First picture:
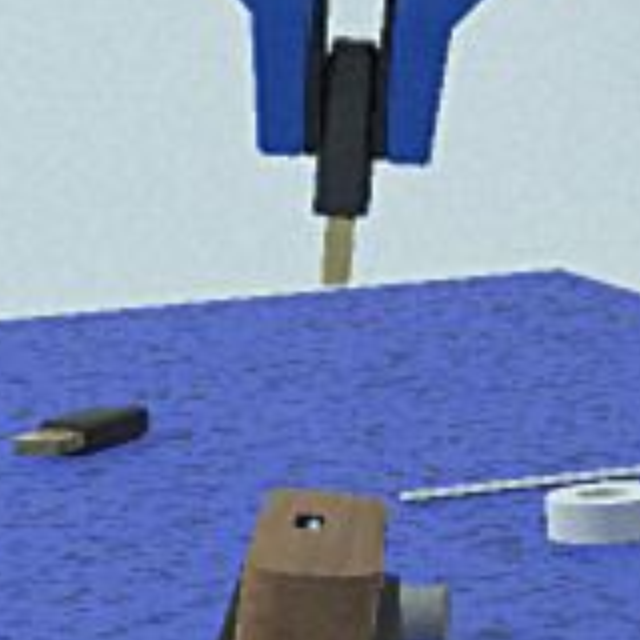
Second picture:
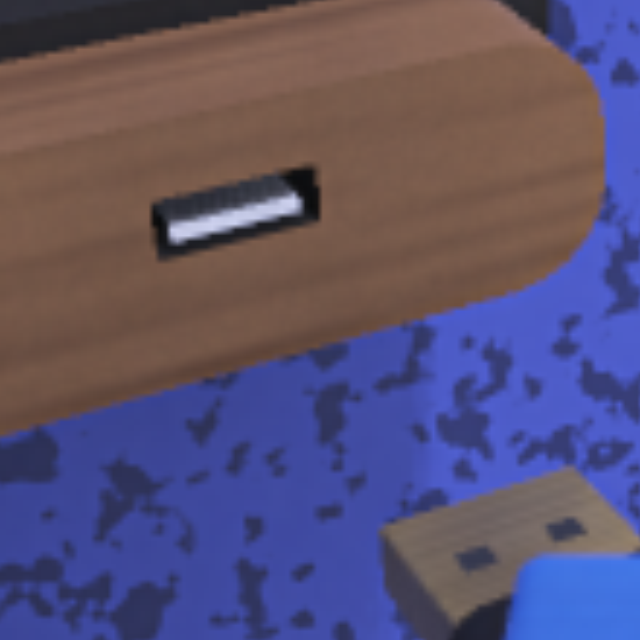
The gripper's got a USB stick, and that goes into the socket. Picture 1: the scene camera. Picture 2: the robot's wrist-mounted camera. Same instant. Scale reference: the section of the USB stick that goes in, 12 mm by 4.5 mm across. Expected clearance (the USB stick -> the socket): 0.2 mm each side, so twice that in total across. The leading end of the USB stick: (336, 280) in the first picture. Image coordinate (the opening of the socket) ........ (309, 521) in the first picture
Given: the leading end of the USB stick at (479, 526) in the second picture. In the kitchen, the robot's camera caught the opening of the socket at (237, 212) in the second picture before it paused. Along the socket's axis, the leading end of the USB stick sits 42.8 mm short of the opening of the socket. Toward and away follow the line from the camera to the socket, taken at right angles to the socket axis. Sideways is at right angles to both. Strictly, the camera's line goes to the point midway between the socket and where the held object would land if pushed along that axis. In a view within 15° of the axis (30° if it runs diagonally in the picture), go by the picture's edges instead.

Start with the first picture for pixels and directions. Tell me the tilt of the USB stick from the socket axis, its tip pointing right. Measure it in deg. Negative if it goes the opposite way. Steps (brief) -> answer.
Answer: Tip at (336, 280)
30 mm back along its center line: (349, 109)
If it were straight, that would be at (355, 110)
The difference has a component of 6.6 px left
At about 6.08 px/mm, that's 6.6 / 6.08 = 1.1 mm
Its rear end leans asin(1.1 / 30) = 2° that way, so its tip points right
So: 2
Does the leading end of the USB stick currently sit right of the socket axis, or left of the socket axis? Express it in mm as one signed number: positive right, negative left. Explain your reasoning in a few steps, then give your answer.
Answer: Tip at (336, 280), socket at (309, 521)
Gap along the axis ≈ 42.8 mm
Pushed straight in, it lands at (308, 522)
Its miss has a component of 0.9 px left
Scale that way ≈ 6.03 px/mm
Offset = 0.9 / 6.03 = 0.1 mm
So: -0.1
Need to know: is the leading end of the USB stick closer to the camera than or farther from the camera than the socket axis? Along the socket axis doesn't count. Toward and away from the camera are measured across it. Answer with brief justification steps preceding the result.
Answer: The first picture: tip at (336, 280), socket at (309, 521)
The second picture: tip at (479, 526), socket at (237, 212)
Let g be the gap along the axis, d the offset away from the first picture's camera, and s the offset to the right in the first picture
s ≈ -0.2 mm
In the first picture it looks 41.8 mm out along the axis: 0.98 g + 0.2 d = 41.8
In the second picture it looks -0.9 mm across the axis (right is positive): 0.89 d - 0.45 s = -0.9
Solving: g = 42.9 mm, d = -1.1 mm
So: Closer
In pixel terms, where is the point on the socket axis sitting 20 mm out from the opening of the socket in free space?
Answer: (322, 409)
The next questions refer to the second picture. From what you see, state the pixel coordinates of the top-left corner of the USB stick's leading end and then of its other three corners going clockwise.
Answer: (376, 525), (573, 462), (576, 527), (383, 592)
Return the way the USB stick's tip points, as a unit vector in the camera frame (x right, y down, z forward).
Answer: [-0.52, -0.39, 0.76]
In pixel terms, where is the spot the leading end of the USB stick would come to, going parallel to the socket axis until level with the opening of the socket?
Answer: (223, 214)
